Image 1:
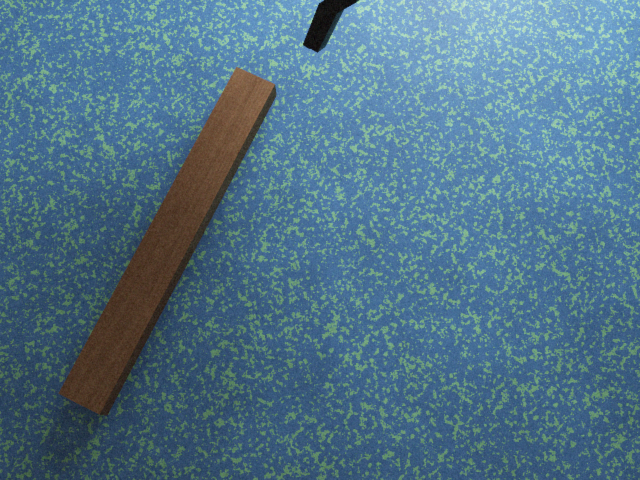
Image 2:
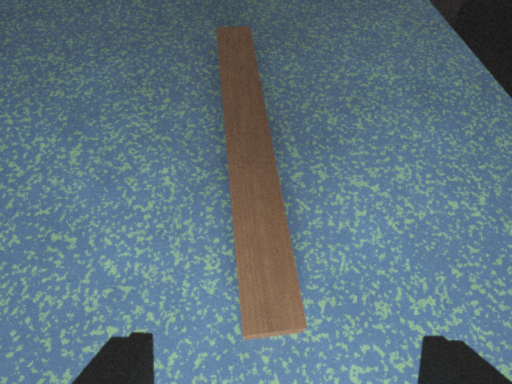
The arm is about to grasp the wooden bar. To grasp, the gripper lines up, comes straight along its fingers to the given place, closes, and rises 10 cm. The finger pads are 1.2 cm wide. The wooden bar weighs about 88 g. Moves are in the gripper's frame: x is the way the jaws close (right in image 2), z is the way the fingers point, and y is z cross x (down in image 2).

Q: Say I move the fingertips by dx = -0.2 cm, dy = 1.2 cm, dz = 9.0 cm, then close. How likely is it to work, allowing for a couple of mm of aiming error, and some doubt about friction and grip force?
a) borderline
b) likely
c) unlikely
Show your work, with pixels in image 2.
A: Open fingertips: (203, 264) and (321, 265)
Their height above the table: 0.9 cm
Way in: clear.
The fingers overlap it by 1.9 cm from their tips.
Width at the pads: 3.2 cm
Once gripped, the pads press on it about 5° from head-on.
Weight: about 88 g
Center of mass: (247, 140)
The pads can hold that.
Answer: b

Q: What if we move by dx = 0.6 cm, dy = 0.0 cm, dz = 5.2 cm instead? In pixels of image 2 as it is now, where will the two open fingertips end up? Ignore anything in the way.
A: (208, 271) and (363, 273)

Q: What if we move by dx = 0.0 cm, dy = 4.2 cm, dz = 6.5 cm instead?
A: (200, 343) and (335, 344)

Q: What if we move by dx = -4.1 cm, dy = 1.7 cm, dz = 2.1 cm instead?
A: (45, 361) and (250, 363)

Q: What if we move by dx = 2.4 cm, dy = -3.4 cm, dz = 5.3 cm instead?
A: (253, 192) and (412, 195)

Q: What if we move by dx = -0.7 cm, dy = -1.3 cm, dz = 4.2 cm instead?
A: (169, 248) and (342, 251)

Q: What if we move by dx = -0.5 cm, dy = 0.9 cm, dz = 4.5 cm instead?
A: (179, 299) and (343, 301)
